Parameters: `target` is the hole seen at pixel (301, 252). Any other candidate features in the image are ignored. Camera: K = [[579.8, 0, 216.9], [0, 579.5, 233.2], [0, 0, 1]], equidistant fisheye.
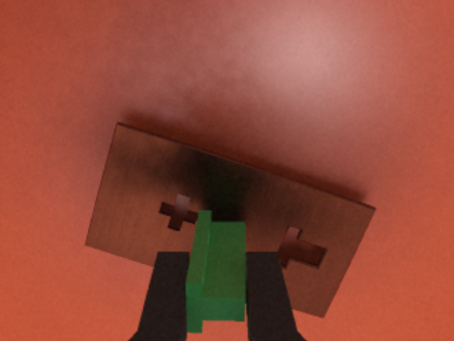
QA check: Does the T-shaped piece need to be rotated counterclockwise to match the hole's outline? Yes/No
No
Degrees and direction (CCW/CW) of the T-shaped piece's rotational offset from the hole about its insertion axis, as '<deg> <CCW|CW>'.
18 CCW
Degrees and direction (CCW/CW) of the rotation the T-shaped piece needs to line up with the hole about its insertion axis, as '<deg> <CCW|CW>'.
18 CW
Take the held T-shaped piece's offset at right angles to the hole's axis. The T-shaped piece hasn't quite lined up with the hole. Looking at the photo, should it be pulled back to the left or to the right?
It should be pulled back to the right.
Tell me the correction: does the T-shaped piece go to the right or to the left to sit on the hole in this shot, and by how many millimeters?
To the right, 23.6 millimeters
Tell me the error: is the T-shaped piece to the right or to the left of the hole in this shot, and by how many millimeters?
To the left, 23.6 millimeters
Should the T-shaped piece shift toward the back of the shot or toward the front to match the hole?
Toward the back
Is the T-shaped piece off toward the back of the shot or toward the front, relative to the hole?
Toward the front
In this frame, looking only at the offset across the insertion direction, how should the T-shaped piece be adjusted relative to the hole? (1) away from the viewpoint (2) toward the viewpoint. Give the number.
1
